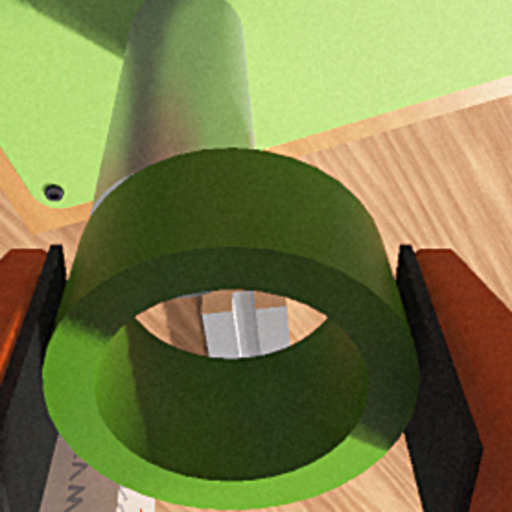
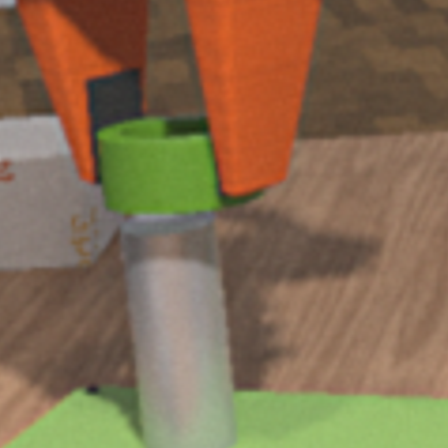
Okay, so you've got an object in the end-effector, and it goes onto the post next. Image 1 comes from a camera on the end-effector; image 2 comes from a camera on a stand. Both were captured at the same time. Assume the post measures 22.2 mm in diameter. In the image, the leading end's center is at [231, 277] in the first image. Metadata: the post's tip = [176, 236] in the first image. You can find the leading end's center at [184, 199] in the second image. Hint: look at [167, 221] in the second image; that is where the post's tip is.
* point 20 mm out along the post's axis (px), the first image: [168, 377]
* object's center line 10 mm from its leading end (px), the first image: [231, 344]
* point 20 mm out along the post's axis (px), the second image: [158, 135]
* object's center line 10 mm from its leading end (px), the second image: [180, 154]
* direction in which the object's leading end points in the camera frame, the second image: [0.09, 0.94, 0.33]
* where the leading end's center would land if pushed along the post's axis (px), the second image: [187, 225]
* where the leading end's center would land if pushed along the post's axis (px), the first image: [229, 239]
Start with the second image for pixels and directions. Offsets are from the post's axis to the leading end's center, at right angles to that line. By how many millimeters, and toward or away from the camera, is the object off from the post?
5.3 mm toward the camera.
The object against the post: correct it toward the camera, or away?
away
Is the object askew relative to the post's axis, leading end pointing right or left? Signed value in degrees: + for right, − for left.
-1.4
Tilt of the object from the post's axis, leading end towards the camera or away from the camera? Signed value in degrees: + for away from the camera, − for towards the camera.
-4.0
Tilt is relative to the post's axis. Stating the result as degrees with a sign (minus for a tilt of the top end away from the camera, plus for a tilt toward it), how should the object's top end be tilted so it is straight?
+4.0°
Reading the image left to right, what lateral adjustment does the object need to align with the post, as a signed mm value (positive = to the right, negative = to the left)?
-4.3 mm
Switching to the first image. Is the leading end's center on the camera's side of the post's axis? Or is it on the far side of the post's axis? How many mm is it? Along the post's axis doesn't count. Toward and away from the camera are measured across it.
0.6 mm to the far side
